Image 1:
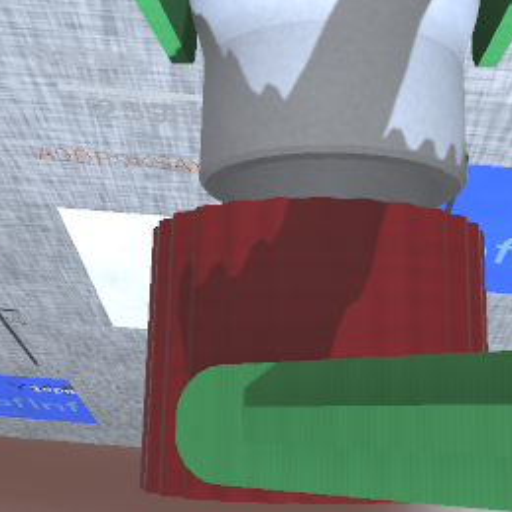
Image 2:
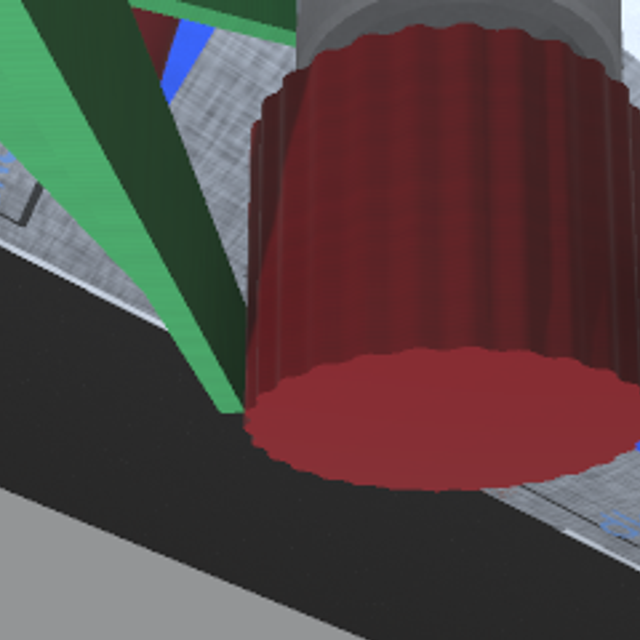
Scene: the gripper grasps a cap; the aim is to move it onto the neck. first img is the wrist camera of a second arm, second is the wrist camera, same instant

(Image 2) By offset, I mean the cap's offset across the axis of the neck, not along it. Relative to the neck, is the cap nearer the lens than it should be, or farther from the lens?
Farther
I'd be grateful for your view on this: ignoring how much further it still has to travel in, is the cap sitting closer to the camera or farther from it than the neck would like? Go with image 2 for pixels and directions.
farther
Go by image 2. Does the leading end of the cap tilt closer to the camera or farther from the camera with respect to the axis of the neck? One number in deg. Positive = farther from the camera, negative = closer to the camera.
0
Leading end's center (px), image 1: (318, 238)
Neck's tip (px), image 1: (332, 191)
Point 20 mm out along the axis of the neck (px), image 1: (330, 357)
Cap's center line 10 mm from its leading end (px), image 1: (318, 322)
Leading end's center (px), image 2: (446, 159)
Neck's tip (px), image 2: (458, 97)
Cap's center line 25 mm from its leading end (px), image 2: (449, 398)
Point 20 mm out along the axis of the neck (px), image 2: (461, 286)
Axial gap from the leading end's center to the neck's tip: 6.0 mm
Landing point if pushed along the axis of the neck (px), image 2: (446, 104)
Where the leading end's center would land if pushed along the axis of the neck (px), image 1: (319, 189)
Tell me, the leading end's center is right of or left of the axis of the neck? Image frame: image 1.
Left
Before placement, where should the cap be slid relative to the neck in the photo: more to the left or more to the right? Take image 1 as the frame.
It should be slid more to the right.
